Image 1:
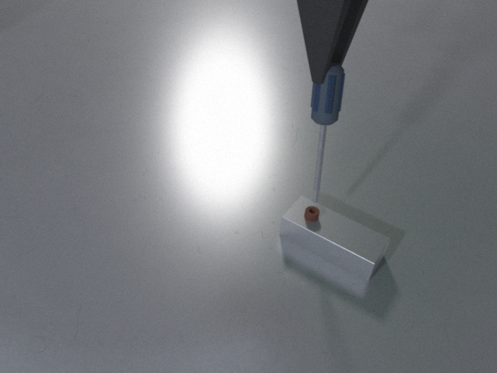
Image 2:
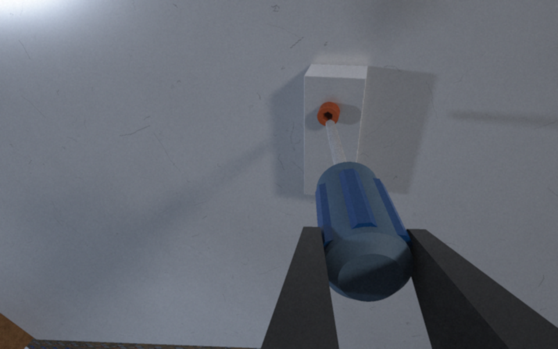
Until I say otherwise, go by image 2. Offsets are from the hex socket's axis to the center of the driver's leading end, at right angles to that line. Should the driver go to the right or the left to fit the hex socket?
It should go to the left.
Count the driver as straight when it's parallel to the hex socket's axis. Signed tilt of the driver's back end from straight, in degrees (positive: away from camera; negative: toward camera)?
-12.0°
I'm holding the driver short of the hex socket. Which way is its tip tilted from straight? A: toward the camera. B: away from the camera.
B
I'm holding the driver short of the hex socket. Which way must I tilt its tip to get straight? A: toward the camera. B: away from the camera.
A
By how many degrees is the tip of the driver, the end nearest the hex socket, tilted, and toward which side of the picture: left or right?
9.3° to the left
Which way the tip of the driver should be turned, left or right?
It should be turned to the right.
